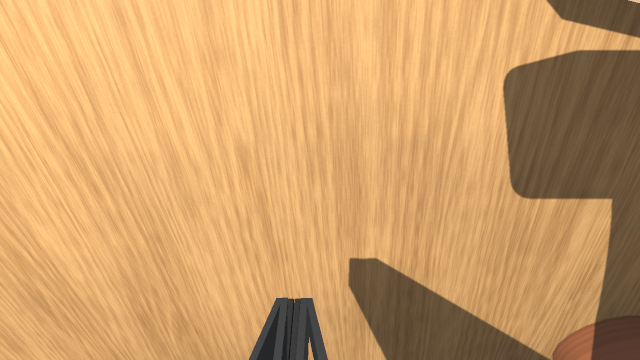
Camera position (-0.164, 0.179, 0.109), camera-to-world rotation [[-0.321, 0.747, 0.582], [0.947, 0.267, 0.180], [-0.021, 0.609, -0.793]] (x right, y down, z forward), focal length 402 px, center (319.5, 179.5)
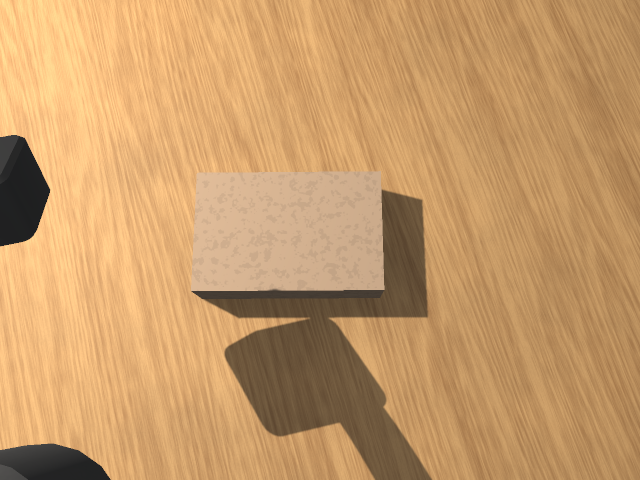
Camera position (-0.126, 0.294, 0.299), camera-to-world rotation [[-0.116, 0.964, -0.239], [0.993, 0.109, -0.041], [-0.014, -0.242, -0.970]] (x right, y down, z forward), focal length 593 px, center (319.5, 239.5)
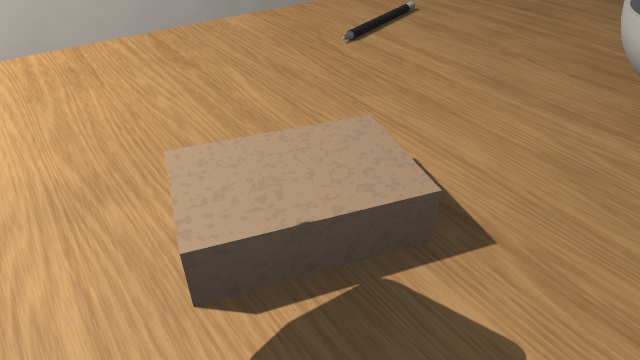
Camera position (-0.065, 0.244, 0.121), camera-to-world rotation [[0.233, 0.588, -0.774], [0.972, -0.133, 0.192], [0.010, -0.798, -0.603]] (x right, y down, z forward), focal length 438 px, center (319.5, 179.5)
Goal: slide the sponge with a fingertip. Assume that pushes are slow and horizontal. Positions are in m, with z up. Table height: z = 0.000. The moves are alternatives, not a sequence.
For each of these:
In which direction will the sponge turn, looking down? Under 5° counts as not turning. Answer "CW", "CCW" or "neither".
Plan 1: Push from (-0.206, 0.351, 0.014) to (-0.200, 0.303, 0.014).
neither
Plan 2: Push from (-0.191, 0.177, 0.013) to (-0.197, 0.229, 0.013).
neither
